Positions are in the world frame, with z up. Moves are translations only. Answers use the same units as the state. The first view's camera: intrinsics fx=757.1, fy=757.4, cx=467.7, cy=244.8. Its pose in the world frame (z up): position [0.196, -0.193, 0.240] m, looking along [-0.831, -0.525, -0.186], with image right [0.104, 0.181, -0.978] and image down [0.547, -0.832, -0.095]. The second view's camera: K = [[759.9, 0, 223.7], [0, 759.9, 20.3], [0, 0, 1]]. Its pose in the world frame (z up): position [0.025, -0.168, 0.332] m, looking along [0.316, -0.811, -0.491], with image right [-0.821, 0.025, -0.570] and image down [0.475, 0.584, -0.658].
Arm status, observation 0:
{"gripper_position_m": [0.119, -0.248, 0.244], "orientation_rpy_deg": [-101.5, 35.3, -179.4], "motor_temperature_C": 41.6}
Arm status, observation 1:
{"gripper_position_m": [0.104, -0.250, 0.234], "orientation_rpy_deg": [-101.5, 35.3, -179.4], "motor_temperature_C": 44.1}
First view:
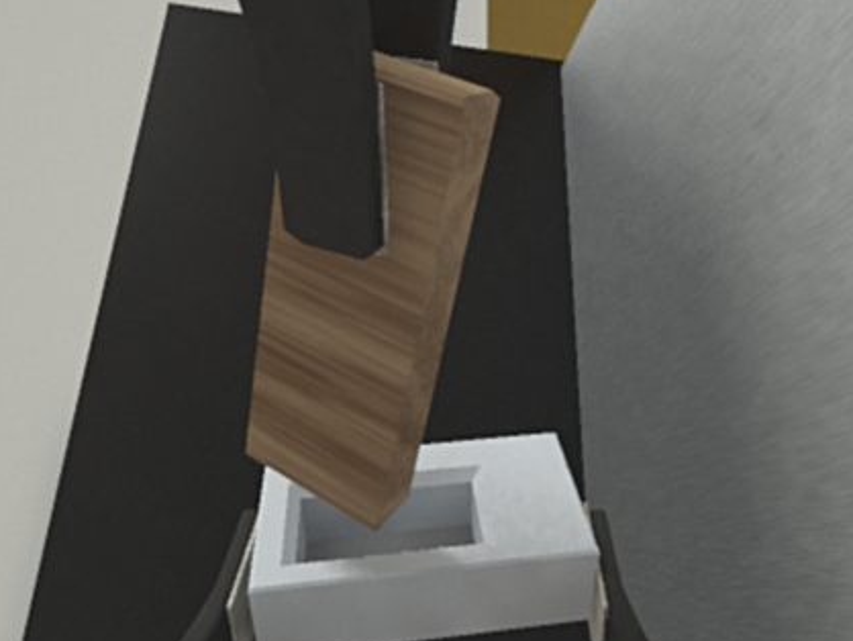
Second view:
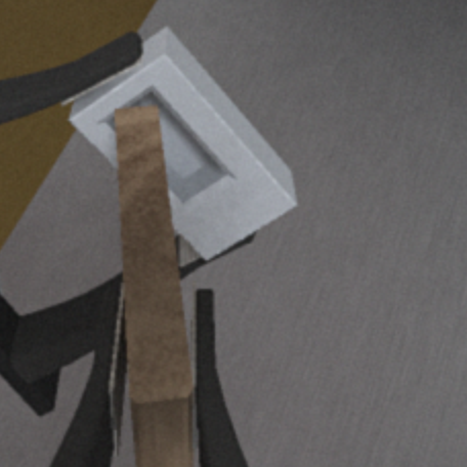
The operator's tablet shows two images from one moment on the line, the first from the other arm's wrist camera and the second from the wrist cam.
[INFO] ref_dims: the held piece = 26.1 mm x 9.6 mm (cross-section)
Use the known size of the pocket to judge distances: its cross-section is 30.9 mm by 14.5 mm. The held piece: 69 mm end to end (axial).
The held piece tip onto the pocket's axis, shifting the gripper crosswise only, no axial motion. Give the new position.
[0.103, -0.248, 0.224]
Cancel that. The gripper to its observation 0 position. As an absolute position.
[0.119, -0.248, 0.244]
